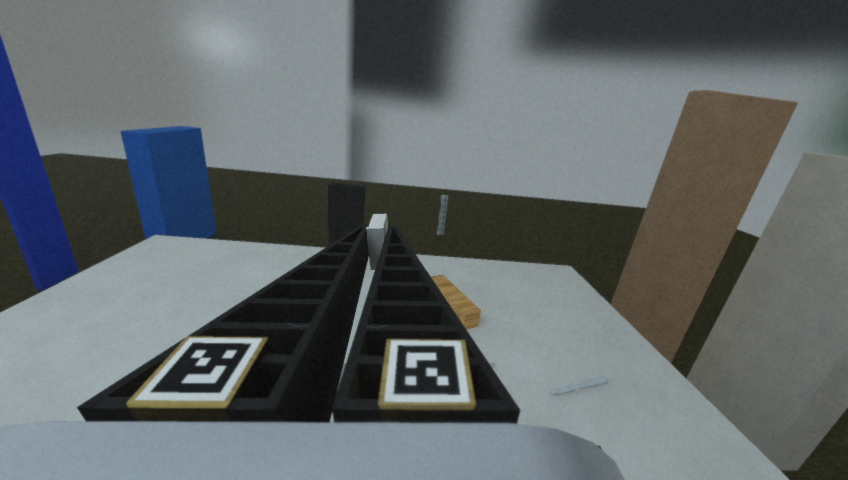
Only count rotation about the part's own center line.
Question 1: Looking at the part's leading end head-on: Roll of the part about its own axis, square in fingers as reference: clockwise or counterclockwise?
Clockwise

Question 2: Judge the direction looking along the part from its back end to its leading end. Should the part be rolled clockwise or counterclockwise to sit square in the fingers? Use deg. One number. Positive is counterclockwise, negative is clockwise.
-3.4

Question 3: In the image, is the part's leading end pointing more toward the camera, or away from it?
Away
